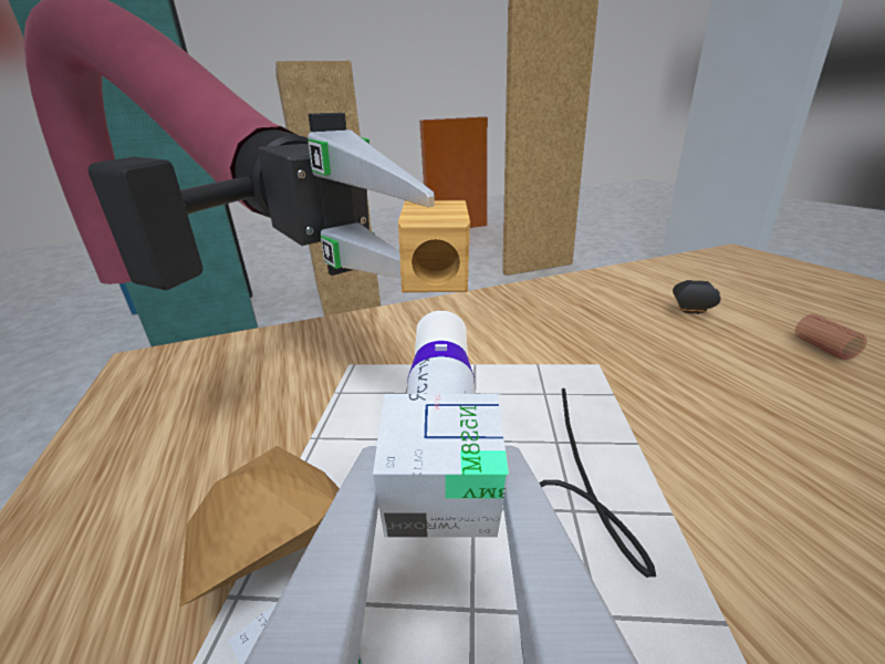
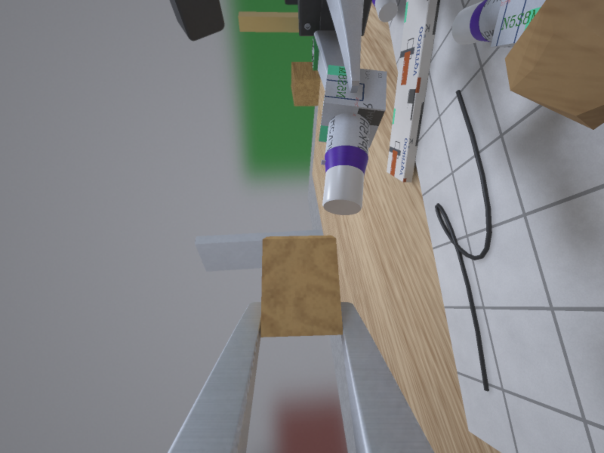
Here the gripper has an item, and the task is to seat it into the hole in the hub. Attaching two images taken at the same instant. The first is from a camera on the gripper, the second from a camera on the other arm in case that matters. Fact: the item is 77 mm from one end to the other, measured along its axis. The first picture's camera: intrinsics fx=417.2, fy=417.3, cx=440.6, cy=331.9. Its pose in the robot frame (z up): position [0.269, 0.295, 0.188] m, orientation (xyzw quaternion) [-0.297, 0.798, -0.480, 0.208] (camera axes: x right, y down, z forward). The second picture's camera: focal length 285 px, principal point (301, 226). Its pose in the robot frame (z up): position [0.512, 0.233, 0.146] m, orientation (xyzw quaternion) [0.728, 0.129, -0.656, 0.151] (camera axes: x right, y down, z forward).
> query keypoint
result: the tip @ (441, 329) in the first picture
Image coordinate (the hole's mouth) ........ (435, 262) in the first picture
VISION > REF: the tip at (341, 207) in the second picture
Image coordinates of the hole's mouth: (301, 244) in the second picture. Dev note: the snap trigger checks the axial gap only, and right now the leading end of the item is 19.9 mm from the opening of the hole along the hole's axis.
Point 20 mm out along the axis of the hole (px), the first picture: (435, 281)
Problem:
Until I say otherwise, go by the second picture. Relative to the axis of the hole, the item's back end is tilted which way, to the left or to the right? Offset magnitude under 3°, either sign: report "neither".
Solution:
Right
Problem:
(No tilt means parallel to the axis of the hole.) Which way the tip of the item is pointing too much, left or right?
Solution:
It points too much to the left.
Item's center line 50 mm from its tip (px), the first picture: (441, 426)
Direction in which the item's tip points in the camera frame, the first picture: [0.00, -0.62, 0.78]
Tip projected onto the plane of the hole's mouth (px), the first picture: (441, 308)
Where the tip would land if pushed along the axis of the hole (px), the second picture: (345, 245)
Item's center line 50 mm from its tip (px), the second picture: (348, 128)
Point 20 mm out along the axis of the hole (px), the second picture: (300, 206)
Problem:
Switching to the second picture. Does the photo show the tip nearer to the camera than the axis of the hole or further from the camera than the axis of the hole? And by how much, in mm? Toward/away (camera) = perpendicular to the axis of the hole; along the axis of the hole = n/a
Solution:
Further, 4.7 mm
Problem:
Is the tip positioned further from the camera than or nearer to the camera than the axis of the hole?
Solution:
Further
